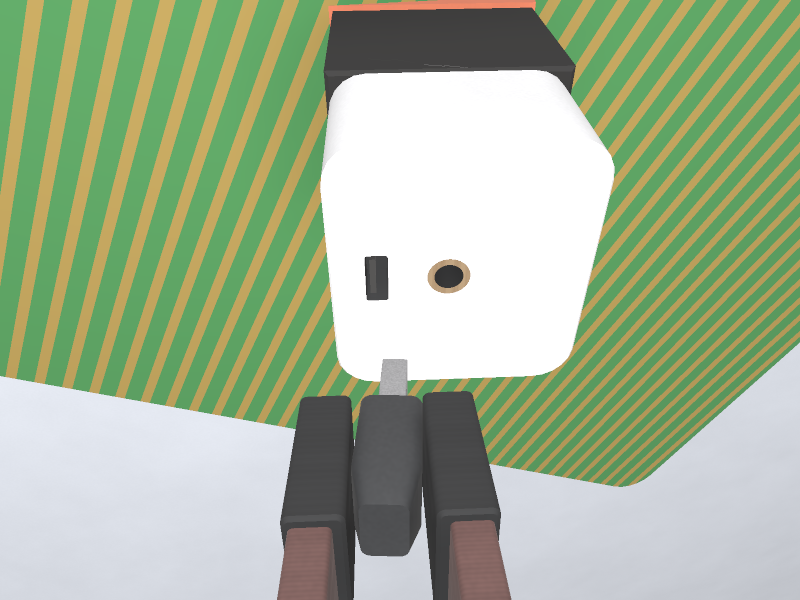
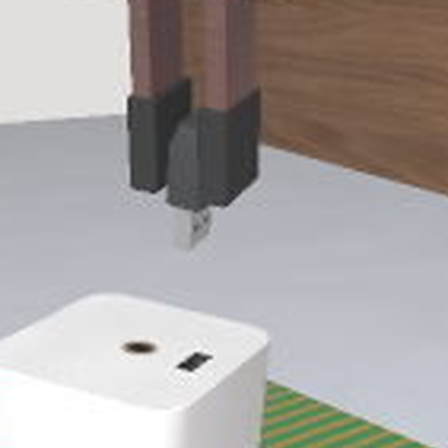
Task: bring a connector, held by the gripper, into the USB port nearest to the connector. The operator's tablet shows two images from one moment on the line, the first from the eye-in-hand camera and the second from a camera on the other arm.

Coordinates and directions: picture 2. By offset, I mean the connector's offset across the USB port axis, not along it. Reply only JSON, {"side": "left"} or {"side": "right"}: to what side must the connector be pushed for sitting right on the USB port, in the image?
{"side": "right"}

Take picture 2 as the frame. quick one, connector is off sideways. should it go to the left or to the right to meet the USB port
to the right

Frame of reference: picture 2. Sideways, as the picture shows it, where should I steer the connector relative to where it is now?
Further right

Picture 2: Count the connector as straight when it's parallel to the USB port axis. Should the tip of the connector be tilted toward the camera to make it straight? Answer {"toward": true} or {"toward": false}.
{"toward": true}
